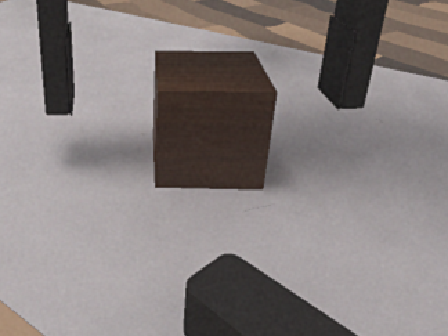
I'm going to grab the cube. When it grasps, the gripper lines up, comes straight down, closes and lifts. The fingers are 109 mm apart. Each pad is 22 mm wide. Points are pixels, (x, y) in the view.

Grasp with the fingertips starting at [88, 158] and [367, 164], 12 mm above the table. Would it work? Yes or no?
Yes
